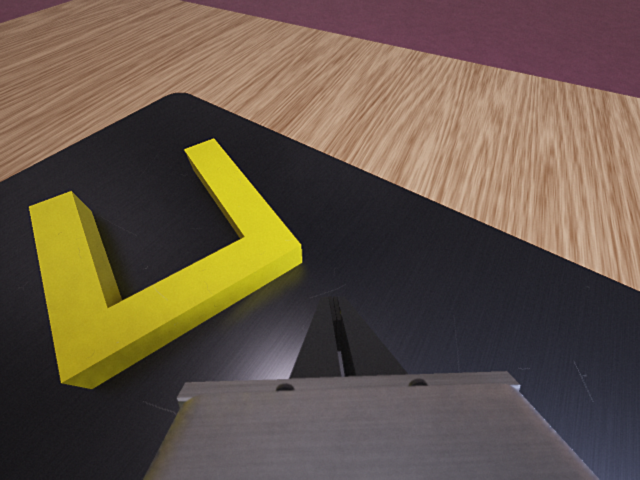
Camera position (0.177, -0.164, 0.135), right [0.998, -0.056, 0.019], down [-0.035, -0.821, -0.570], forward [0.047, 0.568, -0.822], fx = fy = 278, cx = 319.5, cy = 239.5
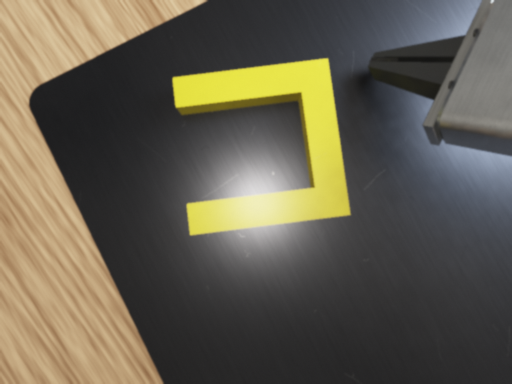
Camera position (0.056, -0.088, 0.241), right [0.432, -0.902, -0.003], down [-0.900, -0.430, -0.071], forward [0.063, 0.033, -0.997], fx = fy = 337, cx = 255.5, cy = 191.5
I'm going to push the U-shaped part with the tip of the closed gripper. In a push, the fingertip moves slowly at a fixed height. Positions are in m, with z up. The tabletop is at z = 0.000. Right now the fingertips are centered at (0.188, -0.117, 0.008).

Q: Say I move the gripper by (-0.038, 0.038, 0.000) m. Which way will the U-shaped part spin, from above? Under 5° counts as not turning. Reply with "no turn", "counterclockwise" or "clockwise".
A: counterclockwise

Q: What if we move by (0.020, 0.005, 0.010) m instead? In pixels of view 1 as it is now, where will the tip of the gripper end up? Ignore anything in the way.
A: (377, 291)

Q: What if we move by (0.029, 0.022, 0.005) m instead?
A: (386, 262)
